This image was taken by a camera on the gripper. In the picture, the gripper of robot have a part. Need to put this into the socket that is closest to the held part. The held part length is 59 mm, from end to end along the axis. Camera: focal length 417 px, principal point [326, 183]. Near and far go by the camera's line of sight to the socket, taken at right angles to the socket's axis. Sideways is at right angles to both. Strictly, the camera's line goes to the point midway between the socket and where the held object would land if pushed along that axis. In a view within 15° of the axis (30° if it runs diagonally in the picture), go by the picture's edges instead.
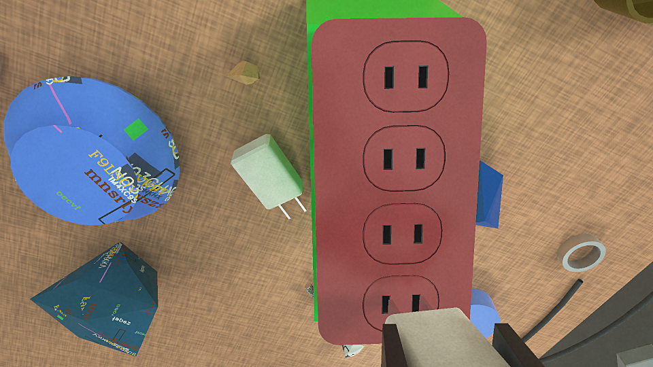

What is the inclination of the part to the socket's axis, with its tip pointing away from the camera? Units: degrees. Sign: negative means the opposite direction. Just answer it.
-6

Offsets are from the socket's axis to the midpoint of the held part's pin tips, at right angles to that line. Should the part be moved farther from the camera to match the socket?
Yes

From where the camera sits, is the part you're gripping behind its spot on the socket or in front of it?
In front

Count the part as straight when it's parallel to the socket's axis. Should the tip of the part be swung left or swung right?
It should be swung right.
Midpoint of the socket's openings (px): [401, 304]
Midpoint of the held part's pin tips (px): [405, 304]
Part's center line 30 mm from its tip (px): [438, 354]
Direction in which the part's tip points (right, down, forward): [-0.18, -0.26, 0.95]
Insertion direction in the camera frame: [-0.04, -0.21, 0.98]
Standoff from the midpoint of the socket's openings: 10.7 mm
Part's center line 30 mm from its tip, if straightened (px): [426, 351]
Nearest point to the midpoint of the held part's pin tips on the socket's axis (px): [406, 317]
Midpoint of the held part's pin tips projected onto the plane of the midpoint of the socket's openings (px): [399, 291]
